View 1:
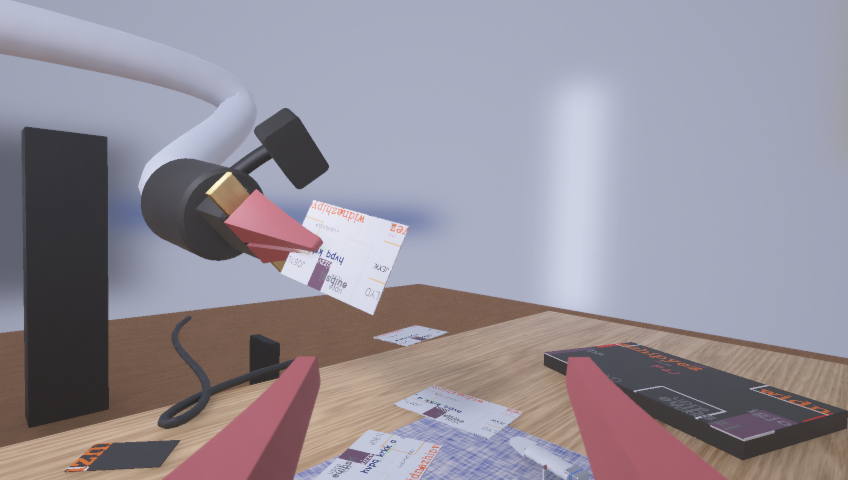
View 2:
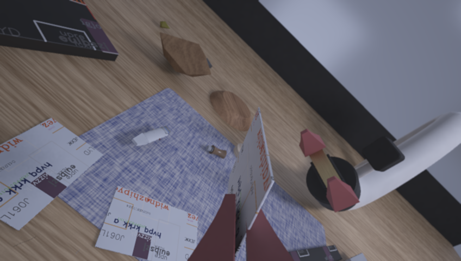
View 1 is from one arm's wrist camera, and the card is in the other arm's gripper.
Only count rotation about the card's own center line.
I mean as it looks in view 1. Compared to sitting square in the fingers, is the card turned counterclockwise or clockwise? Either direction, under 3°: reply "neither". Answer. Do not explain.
Counterclockwise
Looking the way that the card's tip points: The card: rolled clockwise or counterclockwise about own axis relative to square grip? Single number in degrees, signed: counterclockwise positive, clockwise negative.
-21
